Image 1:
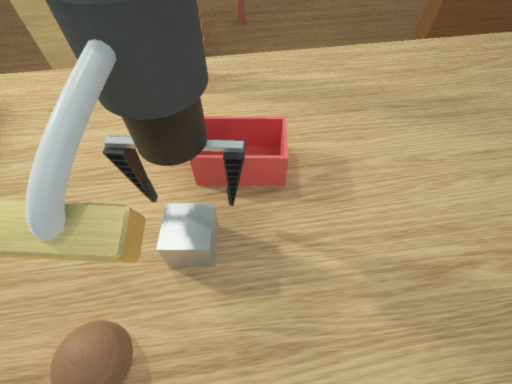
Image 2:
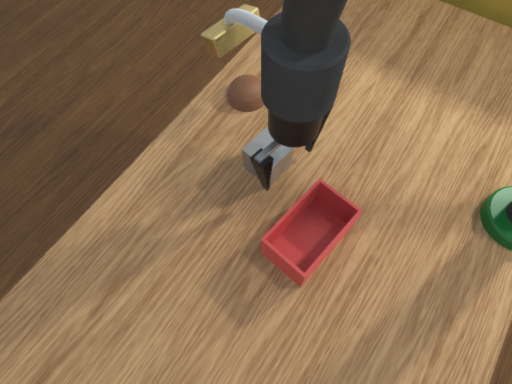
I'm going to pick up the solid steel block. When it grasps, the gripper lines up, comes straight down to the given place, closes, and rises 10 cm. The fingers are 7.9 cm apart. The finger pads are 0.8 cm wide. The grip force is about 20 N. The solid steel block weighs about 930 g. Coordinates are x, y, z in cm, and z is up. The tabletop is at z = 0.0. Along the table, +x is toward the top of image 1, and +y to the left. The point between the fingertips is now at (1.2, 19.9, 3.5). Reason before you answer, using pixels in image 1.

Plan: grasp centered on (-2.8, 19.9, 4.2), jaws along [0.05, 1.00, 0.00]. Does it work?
Open fingertips: (148, 228) and (227, 232)
Their height above the table: 4.2 cm
Way in: clear.
The fingers overlap it by 0.5 cm from their tips.
Width at the pads: 4.9 cm
Once gripped, the pads press on it head-on.
Weight: about 930 g
Center of mass: (191, 235), 0.3 cm horizontally from the middle of where it's gripped
The pads can hold that.
Answer: Yes
